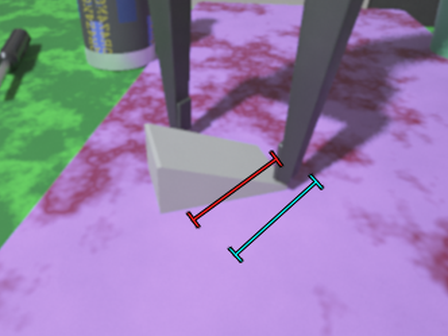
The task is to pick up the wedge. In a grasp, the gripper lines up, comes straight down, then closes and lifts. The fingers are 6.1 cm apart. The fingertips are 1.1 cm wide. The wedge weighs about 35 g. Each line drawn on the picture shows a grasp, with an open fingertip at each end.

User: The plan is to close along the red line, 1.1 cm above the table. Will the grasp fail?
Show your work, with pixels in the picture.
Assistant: Open fingertips: [193, 219] and [276, 158]
Way in: clear.
The fingers overlap it by 0.6 cm from their tips.
They meet a corner or a slope.
That's too steep for friction to hold.
Answer: Yes.
